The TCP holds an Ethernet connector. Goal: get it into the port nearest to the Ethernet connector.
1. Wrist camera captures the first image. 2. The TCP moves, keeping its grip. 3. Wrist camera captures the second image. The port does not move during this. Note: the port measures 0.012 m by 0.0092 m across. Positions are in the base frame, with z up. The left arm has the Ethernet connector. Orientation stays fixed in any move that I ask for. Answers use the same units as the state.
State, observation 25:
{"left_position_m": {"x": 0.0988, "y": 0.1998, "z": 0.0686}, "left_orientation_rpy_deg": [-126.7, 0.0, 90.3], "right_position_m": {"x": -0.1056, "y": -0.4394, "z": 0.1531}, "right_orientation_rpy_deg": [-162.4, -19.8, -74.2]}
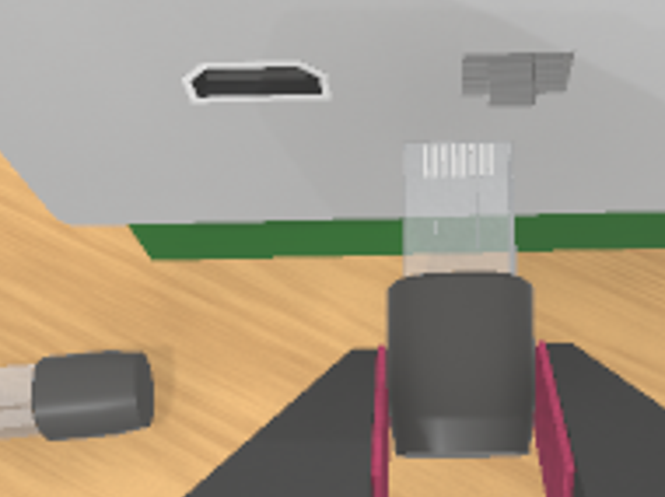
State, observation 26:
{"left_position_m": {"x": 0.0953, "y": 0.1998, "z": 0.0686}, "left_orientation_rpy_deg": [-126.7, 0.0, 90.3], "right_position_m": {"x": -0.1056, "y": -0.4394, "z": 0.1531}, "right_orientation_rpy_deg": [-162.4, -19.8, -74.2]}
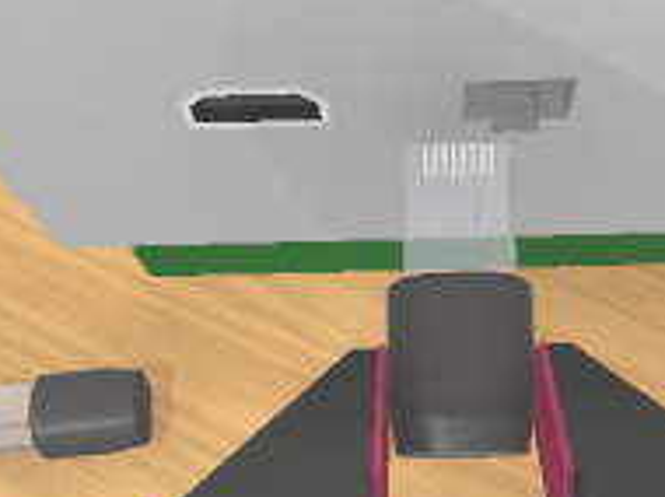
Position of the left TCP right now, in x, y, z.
{"x": 0.0953, "y": 0.1998, "z": 0.0686}

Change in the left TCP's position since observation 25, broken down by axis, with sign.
{"x": -0.0035, "y": 0.0000, "z": 0.0000}
